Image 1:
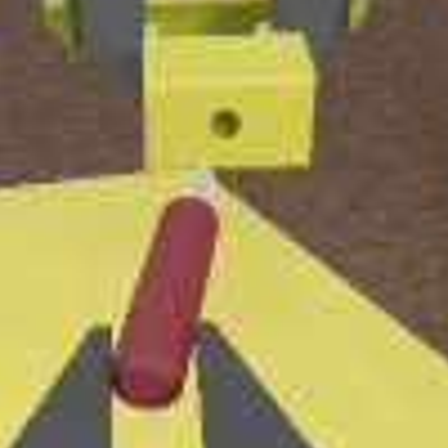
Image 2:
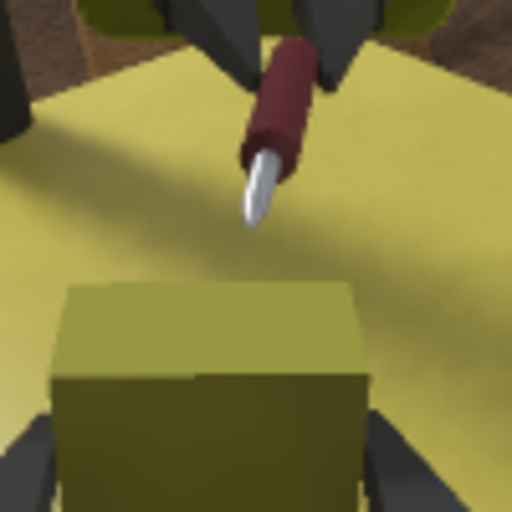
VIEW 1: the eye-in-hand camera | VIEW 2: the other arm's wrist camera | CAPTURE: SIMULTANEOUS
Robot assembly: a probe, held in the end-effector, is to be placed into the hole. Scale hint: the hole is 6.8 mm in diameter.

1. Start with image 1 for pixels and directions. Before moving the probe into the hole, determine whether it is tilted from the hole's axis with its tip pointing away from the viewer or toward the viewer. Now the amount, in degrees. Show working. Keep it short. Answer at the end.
If it were straight, the probe would be seen about 29° from end-on
It's seen about 24° from end-on
Its tail end leans 29 - 24 = 5° toward the viewer, so its tip points away from the viewer
=> Away, 5 degrees
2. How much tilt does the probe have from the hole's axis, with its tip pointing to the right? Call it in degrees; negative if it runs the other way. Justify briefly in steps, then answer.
Tip at (206, 163)
50 mm back along its center line: (167, 303)
If it were straight, that would be at (223, 328)
The difference has a component of 51.9 px to the left
At about 6.94 px/mm, that's 51.9 / 6.94 = 7.5 mm
Its tail end leans asin(7.5 / 50) = 9° that way, so its tip points to the right
=> 9
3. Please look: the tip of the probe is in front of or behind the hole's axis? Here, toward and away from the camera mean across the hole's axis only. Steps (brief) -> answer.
Image 1: tip at (206, 163), hole at (224, 125)
Image 2: tip at (249, 229), hole at (216, 346)
Let g be the gap along the axis, d the offset away from image 1's camera, and s the offset to the right in image 1
s ≈ -4.5 mm
In image 1 it looks 6.4 mm out along the axis: 0.45 g + 0.89 d + 0.02 s = 6.4
In image 2 it looks 17.3 mm out along the axis: 0.49 g - 0.86 d + 0.11 s = 17.3
Solving: g = 26.0 mm, d = -5.9 mm
=> In front
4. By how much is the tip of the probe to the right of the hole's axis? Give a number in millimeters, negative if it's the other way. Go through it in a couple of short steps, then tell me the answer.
Tip at (206, 163), hole at (224, 125)
Gap along the axis ≈ 26.1 mm
Pushed straight in, it lands at (200, 102)
Its miss has a component of 21.6 px to the left
Scale that way ≈ 4.82 px/mm
Offset = 21.6 / 4.82 = 4.5 mm
=> -4.5
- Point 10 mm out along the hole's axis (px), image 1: (227, 147)
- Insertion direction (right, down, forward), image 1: [-0.01, -0.59, 0.81]
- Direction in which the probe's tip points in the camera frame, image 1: [0.16, -0.52, 0.84]
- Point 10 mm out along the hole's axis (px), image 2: (215, 310)
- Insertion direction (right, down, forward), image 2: [0.02, 0.53, -0.85]
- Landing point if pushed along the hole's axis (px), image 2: (255, 310)
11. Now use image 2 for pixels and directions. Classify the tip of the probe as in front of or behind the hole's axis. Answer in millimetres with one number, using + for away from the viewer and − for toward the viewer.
-4.9
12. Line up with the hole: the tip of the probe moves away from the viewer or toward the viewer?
Away
